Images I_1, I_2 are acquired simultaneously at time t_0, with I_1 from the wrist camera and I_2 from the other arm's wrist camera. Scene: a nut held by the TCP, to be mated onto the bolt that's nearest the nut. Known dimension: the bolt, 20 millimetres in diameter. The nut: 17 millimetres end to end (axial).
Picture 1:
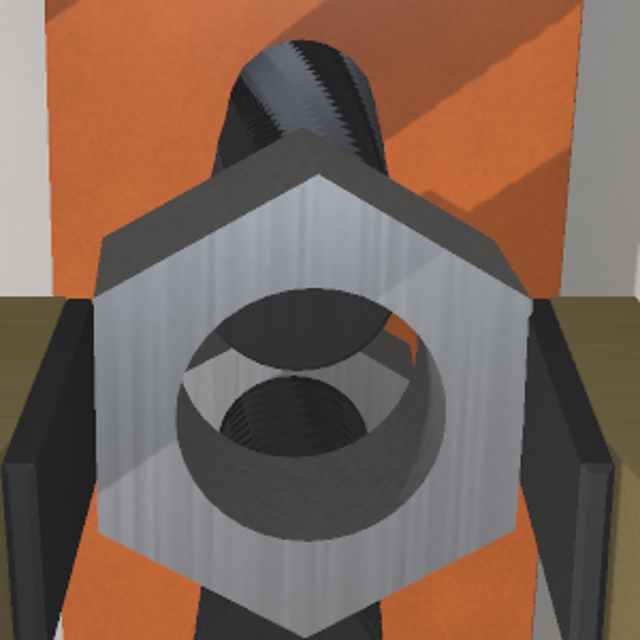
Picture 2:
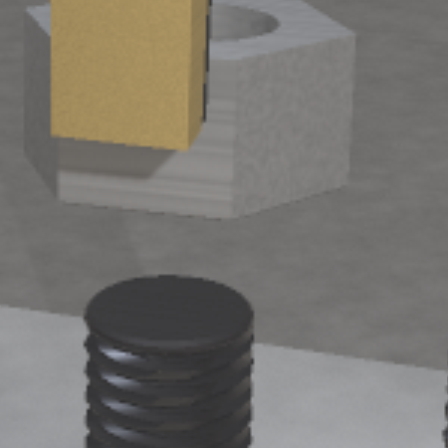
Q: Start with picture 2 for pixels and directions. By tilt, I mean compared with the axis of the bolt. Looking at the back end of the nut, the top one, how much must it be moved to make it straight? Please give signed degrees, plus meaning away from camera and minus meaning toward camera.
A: -4°
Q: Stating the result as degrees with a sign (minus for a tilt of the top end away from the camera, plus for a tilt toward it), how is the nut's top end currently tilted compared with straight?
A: -4°
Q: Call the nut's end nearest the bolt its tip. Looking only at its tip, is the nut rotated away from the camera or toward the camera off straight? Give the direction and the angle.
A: Toward the camera, 4°
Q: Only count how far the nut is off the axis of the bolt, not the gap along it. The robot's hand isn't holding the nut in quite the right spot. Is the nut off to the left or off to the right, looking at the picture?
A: It's off to the right.
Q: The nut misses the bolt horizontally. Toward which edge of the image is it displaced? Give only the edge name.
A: right
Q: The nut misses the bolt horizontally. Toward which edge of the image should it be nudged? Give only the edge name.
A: left
